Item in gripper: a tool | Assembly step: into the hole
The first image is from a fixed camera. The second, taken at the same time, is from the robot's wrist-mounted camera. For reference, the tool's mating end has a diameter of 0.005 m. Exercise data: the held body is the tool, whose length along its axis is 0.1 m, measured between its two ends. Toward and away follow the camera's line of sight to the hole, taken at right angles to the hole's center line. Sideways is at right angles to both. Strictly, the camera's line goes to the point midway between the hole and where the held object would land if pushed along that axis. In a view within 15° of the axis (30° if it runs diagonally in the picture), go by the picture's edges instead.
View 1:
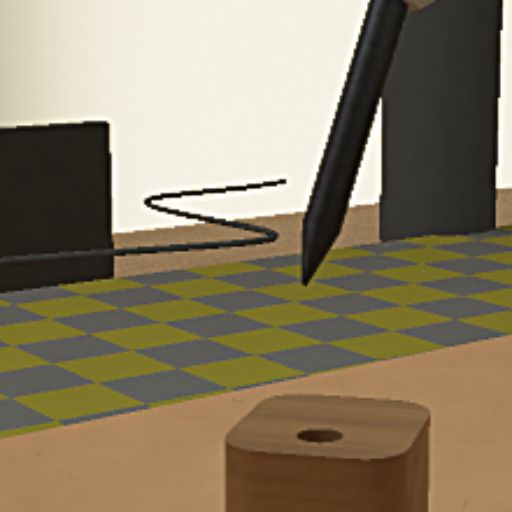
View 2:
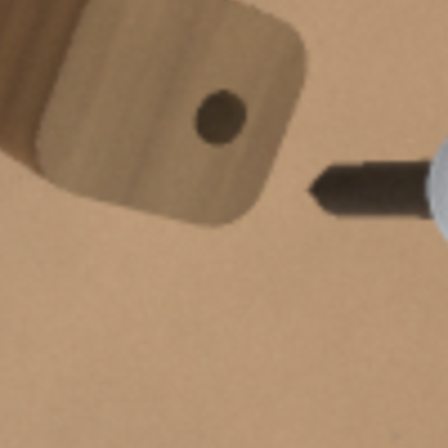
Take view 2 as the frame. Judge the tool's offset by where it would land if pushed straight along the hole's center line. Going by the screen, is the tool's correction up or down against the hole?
The correction is up on the screen.
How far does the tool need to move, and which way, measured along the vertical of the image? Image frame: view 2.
2 mm toward the top
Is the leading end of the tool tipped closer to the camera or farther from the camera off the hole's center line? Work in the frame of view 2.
Farther
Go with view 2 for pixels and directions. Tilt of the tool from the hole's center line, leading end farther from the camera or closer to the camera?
Farther
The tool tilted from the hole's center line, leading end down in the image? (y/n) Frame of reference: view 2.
Yes
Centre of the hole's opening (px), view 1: (319, 435)
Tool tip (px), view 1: (303, 285)
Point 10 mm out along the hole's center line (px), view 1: (319, 360)
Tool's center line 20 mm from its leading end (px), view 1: (349, 133)
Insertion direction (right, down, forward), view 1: [0.00, 0.98, 0.21]
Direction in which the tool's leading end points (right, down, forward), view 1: [-0.29, 0.96, 0.00]
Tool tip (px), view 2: (310, 190)
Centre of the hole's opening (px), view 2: (221, 118)
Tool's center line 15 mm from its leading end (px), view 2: (371, 189)
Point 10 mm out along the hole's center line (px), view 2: (271, 143)
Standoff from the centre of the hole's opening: 19 mm
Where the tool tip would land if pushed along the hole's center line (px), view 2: (209, 136)
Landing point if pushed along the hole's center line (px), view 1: (303, 433)
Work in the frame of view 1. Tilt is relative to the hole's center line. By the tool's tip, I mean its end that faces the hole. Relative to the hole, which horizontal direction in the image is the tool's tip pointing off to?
Left
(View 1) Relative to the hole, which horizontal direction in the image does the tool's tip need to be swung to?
Right
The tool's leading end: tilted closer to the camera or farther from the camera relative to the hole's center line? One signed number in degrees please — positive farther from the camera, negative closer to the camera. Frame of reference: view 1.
-13
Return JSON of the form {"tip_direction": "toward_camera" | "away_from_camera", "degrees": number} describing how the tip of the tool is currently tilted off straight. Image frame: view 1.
{"tip_direction": "toward_camera", "degrees": 13}
